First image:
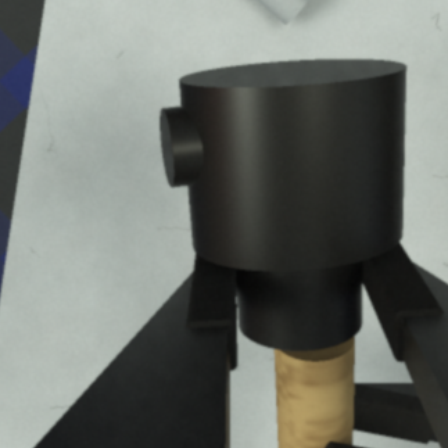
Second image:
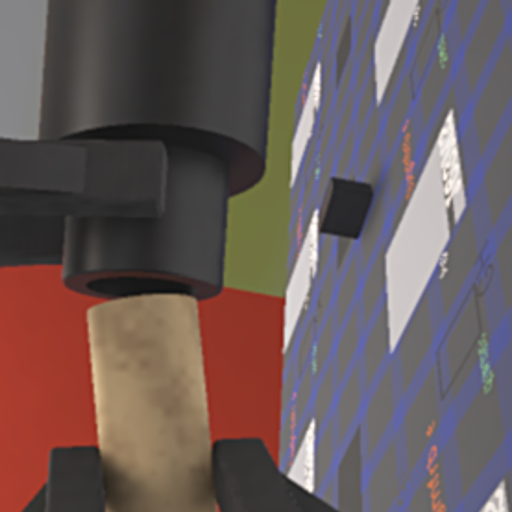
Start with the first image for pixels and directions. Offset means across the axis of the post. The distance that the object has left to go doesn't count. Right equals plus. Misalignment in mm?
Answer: -2.6 mm
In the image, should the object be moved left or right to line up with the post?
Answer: Right
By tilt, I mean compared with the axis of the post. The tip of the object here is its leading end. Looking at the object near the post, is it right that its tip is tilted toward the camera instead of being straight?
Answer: Yes
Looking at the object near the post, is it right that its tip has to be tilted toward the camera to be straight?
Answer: No
